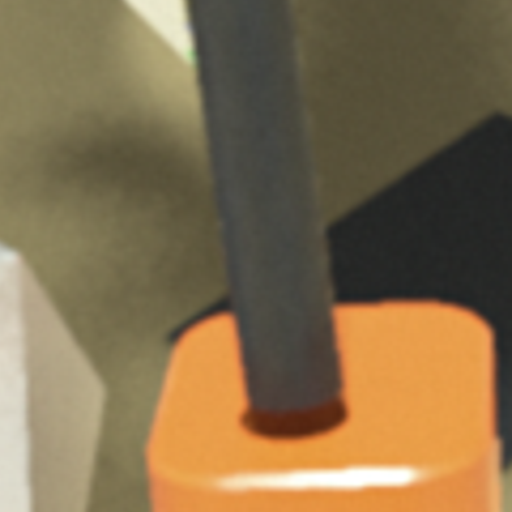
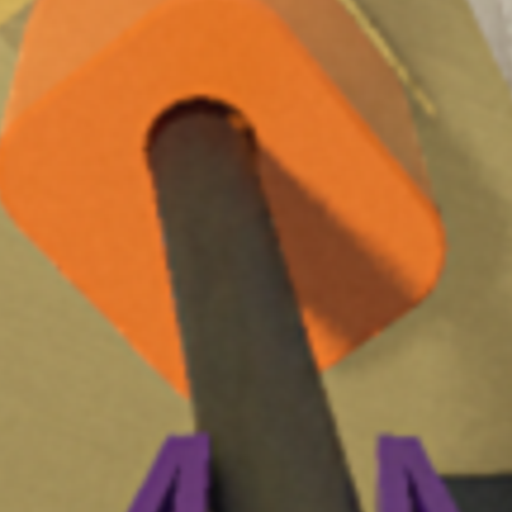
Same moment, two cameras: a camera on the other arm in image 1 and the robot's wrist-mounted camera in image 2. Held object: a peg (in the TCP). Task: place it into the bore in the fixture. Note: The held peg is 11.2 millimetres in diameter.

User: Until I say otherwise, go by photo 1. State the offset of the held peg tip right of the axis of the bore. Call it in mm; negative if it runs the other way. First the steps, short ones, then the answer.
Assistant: Leading end at (294, 391), bore at (294, 416)
Gap along the axis ≈ 2.9 mm
Pushed straight in, it lands at (296, 415)
Its miss has a component of 2.6 px right
Scale that way ≈ 9.05 px/mm
Offset = 2.6 / 9.05 = 0.3 mm
=> 0.3
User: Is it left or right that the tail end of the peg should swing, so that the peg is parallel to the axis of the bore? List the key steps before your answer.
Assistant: Leading end at (294, 391)
30 mm back along its center line: (257, 131)
If it were straight, that would be at (274, 135)
The difference has a component of 17.1 px left
At about 9.41 px/mm, that's 17.1 / 9.41 = 1.8 mm
Its tail end leans asin(1.8 / 30) = 3° that way, so its leading end points right
=> right
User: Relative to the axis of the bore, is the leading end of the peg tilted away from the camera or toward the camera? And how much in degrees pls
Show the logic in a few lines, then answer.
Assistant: Leading end at (294, 391)
30 mm back along its center line: (257, 131)
If it were straight, that would be at (274, 135)
The difference has a component of 6.1 px away from the camera
At about 3.1 px/mm, that's 6.1 / 3.1 = 2.0 mm
Its tail end leans asin(2.0 / 30) = 4° that way, so its leading end points toward the camera
=> toward, 4 degrees
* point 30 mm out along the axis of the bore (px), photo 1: (274, 161)
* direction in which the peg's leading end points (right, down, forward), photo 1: [0.12, 0.95, 0.30]
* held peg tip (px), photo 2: (201, 164)
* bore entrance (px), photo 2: (201, 150)
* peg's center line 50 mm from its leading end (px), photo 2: (258, 399)
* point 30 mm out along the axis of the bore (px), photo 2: (203, 272)
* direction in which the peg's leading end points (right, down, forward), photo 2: [-0.17, -0.51, 0.85]
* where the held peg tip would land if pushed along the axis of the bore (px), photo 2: (201, 153)
